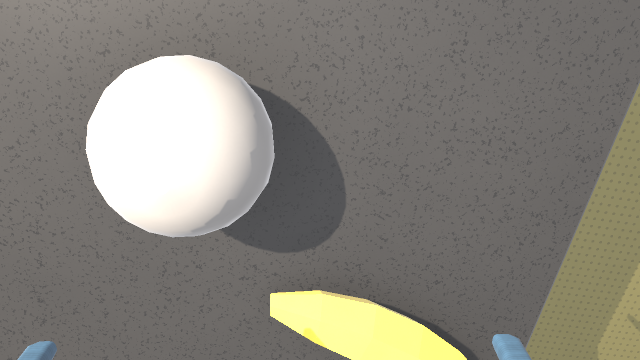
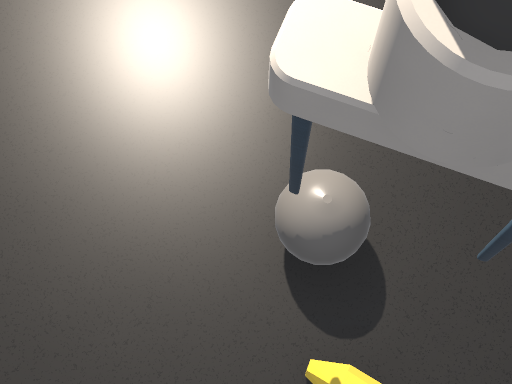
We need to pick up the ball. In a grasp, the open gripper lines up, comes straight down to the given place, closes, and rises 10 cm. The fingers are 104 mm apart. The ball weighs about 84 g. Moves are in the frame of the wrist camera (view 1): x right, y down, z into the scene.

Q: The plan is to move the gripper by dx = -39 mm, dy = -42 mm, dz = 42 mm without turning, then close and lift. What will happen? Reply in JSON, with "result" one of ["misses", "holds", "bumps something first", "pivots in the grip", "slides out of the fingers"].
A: {"result": "slides out of the fingers"}

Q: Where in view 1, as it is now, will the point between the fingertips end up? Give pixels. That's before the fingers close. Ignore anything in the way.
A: (166, 169)

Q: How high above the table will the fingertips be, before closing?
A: 53 mm
